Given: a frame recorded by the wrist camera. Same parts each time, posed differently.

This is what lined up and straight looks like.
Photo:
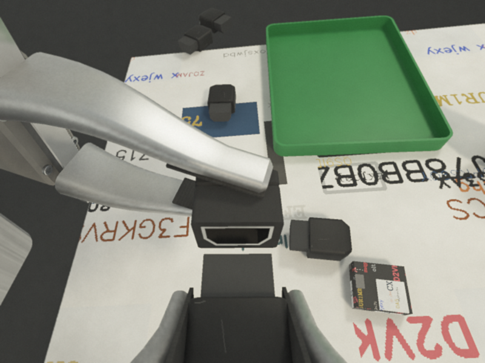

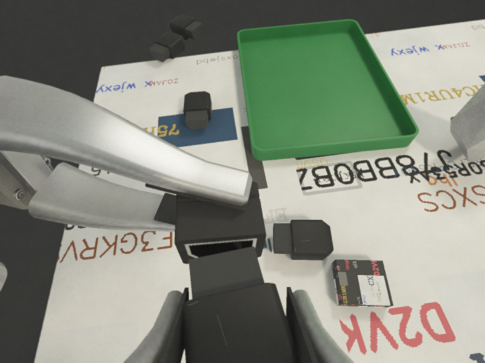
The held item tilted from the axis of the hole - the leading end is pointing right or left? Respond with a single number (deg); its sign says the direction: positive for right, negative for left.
-6
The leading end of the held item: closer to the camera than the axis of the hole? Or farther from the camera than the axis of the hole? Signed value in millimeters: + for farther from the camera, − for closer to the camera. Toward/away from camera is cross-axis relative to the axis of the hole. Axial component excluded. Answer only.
-2.1
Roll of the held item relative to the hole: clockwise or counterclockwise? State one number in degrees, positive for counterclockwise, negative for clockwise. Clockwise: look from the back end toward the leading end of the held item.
1
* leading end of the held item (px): (223, 261)

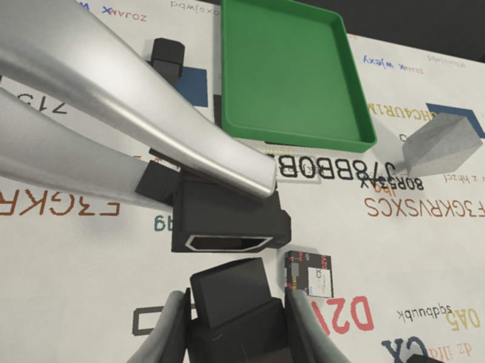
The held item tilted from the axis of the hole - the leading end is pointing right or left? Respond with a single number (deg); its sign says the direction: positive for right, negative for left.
-10
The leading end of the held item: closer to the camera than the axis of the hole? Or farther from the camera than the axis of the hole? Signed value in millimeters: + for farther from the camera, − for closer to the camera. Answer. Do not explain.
5.5
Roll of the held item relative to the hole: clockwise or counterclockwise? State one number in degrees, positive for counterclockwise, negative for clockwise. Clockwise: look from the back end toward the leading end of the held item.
-10
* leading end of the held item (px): (222, 266)

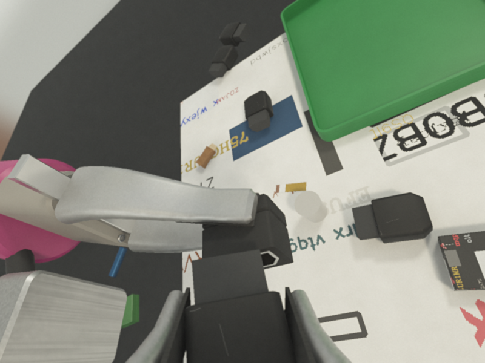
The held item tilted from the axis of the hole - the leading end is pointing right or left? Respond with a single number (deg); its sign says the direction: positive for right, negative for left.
-6
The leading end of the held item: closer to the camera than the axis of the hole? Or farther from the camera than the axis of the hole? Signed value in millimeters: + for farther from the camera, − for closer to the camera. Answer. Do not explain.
-16.3
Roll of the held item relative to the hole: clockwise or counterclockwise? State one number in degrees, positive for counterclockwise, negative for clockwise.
-29
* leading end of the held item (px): (226, 261)

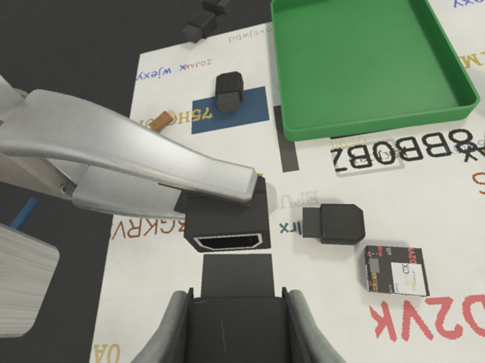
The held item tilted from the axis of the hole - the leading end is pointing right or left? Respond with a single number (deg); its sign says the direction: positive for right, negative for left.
1
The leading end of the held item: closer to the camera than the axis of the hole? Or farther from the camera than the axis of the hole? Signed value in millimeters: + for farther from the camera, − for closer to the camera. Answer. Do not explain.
-8.5
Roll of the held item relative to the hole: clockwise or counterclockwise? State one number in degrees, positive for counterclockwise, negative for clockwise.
-8
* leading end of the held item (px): (237, 260)

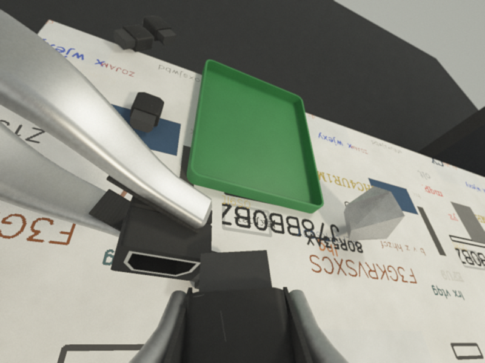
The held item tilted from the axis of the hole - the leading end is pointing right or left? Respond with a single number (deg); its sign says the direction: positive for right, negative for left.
0
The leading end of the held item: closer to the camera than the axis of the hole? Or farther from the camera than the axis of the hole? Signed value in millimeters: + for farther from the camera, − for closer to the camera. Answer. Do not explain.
-7.6
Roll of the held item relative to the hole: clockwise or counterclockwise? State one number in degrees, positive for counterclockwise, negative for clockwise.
28
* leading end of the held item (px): (234, 261)

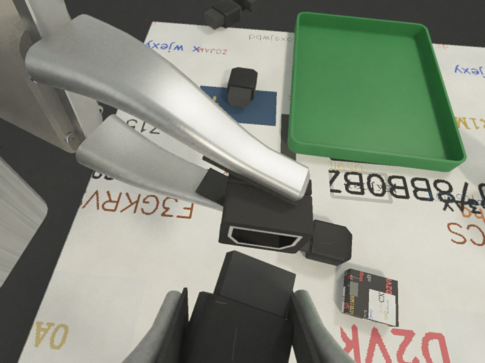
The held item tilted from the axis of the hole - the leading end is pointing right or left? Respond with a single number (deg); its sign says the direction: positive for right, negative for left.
11
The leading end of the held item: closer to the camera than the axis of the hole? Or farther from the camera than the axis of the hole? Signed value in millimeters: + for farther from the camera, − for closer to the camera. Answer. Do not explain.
-3.0
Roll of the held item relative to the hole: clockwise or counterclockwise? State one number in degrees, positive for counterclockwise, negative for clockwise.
-15
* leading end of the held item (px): (257, 263)
